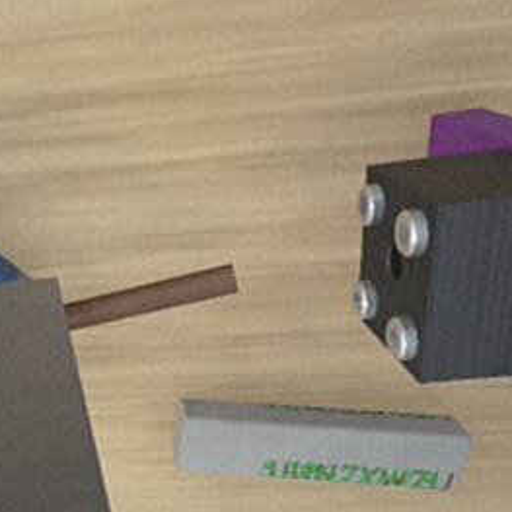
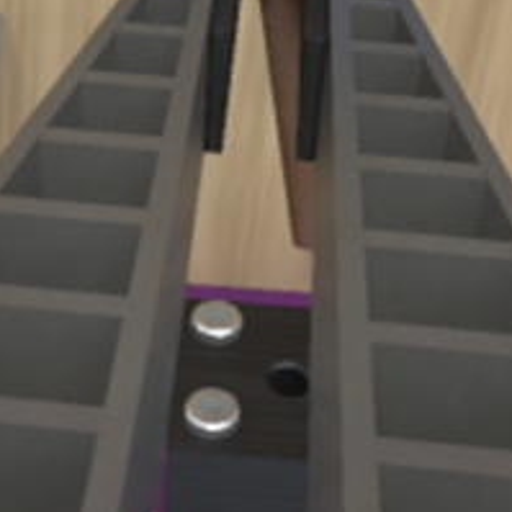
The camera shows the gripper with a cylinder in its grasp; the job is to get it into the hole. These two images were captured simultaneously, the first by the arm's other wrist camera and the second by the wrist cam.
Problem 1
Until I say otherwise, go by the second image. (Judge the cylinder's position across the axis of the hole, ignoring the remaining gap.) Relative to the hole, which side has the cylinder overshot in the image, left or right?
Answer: Right
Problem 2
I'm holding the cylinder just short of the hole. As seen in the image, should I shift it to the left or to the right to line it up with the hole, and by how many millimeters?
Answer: To the left, 1.1 mm
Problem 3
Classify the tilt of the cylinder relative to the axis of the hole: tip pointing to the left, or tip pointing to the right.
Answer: Right
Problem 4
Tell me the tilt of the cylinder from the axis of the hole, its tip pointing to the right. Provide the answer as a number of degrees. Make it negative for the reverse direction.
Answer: 12
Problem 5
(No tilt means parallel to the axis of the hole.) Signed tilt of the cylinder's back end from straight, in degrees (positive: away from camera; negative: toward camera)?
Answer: +6°
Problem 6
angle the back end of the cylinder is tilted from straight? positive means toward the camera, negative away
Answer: -6°
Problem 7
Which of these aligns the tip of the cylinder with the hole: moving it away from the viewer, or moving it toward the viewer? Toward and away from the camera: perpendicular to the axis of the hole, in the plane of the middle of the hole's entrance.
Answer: Away
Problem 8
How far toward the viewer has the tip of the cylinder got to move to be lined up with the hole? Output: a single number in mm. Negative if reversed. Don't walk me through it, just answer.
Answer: -1.5
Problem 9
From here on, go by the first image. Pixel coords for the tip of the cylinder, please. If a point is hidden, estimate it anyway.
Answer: [235, 277]
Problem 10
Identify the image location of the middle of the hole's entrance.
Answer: [393, 262]
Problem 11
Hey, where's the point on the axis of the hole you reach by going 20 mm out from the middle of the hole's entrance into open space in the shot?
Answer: [265, 276]
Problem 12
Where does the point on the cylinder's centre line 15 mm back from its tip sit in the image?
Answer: [146, 298]
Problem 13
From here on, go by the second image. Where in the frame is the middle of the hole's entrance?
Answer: [289, 379]
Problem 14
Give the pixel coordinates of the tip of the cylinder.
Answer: [312, 239]
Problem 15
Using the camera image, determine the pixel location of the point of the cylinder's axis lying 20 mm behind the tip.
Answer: [293, 92]
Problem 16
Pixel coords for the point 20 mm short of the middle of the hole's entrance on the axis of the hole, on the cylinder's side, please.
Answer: [301, 262]
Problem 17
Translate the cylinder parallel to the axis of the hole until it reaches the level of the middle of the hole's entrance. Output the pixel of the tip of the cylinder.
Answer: [296, 388]
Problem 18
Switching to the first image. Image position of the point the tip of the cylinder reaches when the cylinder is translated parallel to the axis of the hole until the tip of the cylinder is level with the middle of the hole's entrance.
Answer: [398, 260]
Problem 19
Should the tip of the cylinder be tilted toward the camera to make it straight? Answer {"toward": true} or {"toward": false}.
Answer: {"toward": false}
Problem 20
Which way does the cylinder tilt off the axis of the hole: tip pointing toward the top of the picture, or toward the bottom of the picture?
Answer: Up
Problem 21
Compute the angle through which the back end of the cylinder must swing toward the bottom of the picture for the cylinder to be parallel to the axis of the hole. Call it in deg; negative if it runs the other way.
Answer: -8
